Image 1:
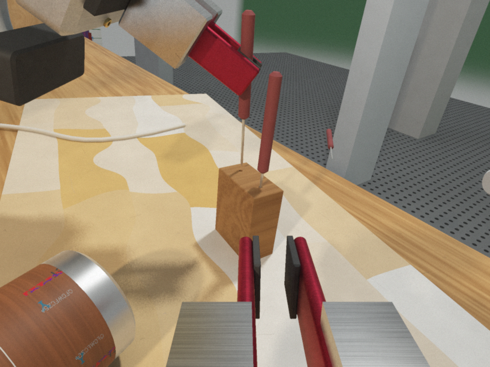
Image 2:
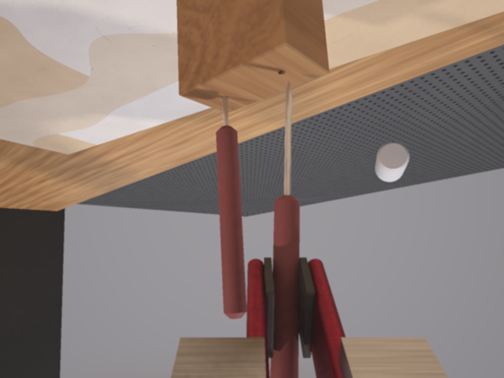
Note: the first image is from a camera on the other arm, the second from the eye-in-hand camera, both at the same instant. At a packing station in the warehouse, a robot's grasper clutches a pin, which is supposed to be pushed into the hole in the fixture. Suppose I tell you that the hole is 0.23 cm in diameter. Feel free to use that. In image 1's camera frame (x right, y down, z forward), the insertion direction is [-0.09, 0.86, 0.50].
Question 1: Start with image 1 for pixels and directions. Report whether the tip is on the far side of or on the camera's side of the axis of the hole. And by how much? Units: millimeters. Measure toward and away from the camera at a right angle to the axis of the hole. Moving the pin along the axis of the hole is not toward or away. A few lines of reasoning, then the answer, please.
Image 1: tip at (241, 165), hole at (240, 170)
Image 2: tip at (289, 81), hole at (281, 72)
Let g be the gap along the axis, d the offset away from image 1's camera, and s the offset to the right in image 1
s ≈ 0.2 mm
In image 1 it looks 3.4 mm out along the axis: 0.88 g + 0.47 d = 3.4
In image 2 it looks 1.9 mm across the axis (right is positive): 1.0 d - 0.02 s = 1.9
Solving: g = 2.8 mm, d = 1.9 mm
So: 1.9 mm to the far side
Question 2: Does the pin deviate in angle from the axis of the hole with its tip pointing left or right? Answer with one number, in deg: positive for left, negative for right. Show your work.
Tip at (241, 165)
50 mm back along its center line: (244, 93)
If it were straight, that would be at (249, 91)
The difference has a component of 3.9 px left
At about 1.69 px/mm, that's 3.9 / 1.69 = 2.3 mm
Its tail end leans asin(2.3 / 50) = 3° that way, so its tip points right
So: -3
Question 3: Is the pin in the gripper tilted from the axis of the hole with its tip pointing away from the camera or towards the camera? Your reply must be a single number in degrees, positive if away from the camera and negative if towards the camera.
5
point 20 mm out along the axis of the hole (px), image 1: (243, 143)
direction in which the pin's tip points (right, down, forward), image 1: [-0.04, 0.82, 0.58]
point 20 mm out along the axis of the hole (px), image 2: (286, 138)
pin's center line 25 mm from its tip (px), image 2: (287, 163)
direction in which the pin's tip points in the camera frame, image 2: [0.03, -0.97, 0.22]
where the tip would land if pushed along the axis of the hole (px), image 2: (288, 72)
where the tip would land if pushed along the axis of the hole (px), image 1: (241, 169)
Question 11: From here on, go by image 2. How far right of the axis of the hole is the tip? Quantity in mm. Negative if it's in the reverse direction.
1.9
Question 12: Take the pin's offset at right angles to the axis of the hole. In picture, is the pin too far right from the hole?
Yes
